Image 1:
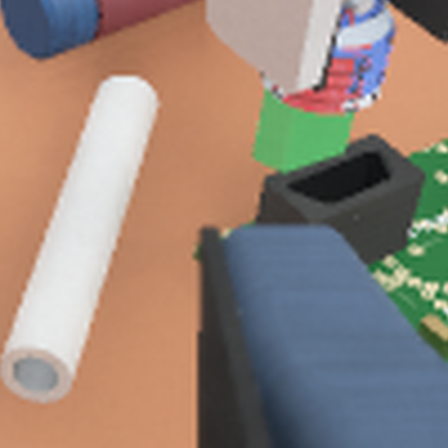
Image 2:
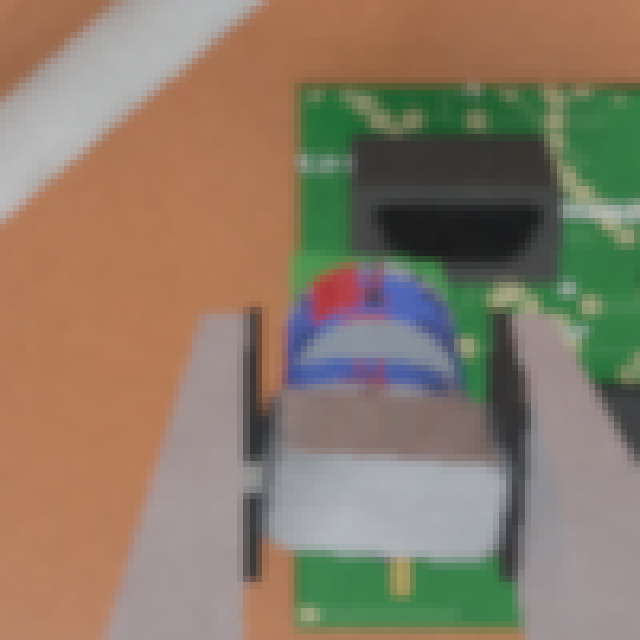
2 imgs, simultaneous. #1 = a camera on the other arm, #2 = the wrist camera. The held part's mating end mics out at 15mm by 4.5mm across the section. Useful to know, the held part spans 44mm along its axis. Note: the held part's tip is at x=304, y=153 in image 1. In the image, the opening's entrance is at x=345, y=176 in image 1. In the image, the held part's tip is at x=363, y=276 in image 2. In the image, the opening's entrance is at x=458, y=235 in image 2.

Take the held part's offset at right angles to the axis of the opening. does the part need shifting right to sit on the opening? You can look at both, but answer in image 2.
yes

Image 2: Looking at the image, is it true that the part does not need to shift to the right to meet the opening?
No

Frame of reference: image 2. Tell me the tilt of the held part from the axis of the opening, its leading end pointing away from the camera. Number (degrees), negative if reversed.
0

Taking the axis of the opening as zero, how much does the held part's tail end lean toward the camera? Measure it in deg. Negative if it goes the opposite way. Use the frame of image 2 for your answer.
0

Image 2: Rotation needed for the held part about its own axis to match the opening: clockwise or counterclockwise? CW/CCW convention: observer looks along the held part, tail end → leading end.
Counterclockwise

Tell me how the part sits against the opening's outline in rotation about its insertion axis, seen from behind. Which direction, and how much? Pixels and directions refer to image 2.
Clockwise, 5 degrees

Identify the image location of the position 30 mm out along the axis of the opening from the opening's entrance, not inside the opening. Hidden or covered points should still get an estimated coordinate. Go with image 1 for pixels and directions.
x=387, y=0

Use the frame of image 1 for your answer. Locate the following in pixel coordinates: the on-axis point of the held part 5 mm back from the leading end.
x=311, y=124

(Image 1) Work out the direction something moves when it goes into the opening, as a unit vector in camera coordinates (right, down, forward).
[-0.06, 0.80, 0.60]

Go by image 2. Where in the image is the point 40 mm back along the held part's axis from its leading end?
x=384, y=485

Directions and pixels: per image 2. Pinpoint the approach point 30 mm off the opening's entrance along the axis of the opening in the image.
x=485, y=373

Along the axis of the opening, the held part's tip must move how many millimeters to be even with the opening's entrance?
9 mm

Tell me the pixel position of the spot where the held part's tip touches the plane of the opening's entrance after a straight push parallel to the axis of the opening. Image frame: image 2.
x=360, y=240

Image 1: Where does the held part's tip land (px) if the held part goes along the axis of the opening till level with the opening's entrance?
x=293, y=201
